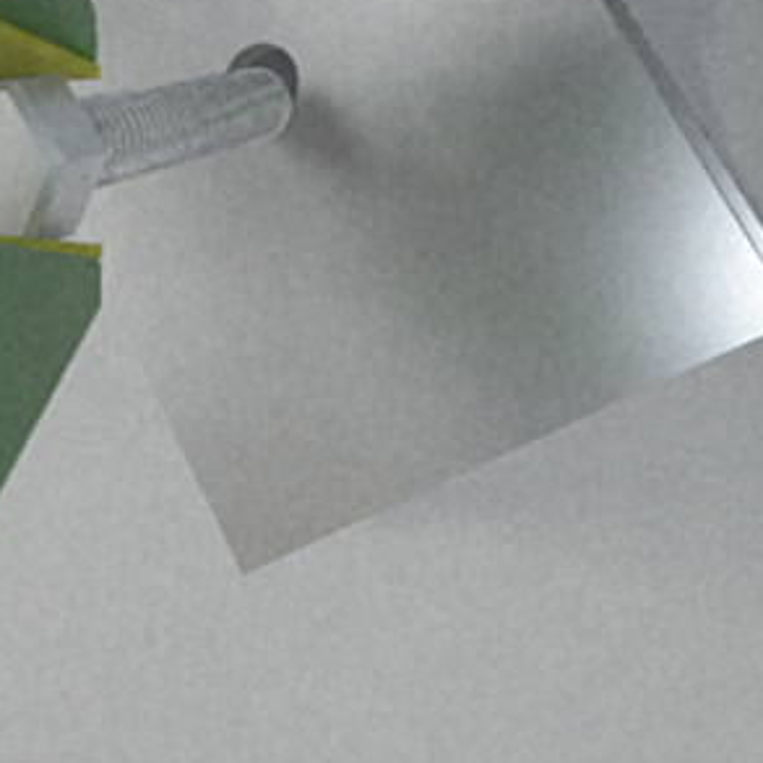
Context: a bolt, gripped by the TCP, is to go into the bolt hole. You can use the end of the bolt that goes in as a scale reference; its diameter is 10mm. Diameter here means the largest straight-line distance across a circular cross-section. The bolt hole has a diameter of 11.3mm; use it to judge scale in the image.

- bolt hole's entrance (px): [260, 83]
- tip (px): [257, 104]
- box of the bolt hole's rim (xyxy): [223, 42, 298, 123]
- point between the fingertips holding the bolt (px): [28, 166]
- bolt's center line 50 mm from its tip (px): [72, 146]
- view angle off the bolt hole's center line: 24 degrees
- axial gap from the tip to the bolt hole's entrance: 8.3 mm
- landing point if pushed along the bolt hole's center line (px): [280, 110]
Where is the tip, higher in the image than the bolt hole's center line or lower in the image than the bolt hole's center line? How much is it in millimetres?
lower, 2.8 mm
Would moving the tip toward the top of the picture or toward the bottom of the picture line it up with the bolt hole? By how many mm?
up, 2.8 mm
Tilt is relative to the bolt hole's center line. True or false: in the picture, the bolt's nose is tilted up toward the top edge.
True
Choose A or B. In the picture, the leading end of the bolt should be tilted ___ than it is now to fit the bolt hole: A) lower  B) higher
A
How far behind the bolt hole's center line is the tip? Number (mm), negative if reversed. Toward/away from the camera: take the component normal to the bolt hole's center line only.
-4.1
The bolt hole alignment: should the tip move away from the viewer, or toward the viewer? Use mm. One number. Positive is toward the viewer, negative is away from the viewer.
-4.1
